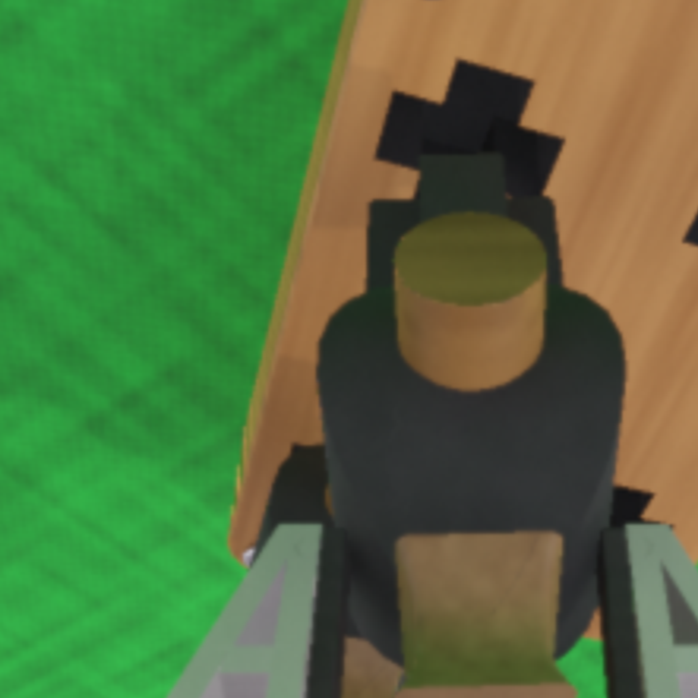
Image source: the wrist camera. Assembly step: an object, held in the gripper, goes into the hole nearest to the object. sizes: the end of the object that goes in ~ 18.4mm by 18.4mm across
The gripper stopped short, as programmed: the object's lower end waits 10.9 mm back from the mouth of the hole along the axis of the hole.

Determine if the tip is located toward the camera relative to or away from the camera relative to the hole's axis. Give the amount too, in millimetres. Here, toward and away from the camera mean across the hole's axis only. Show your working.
Tip at (461, 229), hole at (469, 148)
Gap along the axis ≈ 10.9 mm
Pushed straight in, it lands at (461, 168)
Its miss has a component of 20.1 px away from the camera
Scale that way ≈ 8.35 px/mm
Offset = 20.1 / 8.35 = 2.4 mm
Final answer: 2.4 mm away
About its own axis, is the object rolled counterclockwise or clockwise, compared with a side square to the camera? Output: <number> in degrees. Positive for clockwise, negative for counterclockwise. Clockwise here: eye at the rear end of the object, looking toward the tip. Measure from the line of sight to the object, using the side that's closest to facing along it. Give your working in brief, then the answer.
Across its tip, its midline runs from (375, 231) to (547, 228)
Square to the camera, that would run from (375, 233) to (547, 226)
So it's rolled about 2° clockwise
Final answer: 2
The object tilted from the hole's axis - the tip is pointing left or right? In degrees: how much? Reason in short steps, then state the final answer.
Tip at (461, 229)
50 mm back along its center line: (478, 624)
If it were straight, that would be at (457, 616)
The difference has a component of 20.9 px right
At about 12.91 px/mm, that's 20.9 / 12.91 = 1.6 mm
Its rear end leans asin(1.6 / 50) = 2° that way, so its tip points left
Final answer: 2° left
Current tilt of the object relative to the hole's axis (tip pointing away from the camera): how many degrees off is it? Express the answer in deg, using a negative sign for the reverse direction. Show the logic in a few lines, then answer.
If it were straight, the object would be seen about 35° from end-on
It's seen about 36° from end-on
Its rear end leans 36 - 35 = 1° away from the camera, so its tip points toward the camera
Final answer: -1
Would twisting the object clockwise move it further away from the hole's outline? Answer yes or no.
No
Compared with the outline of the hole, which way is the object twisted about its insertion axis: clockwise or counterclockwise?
It's twisted counterclockwise.
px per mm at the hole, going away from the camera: 8.5
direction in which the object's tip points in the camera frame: [-0.03, -0.78, 0.63]
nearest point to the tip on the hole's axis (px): (468, 209)
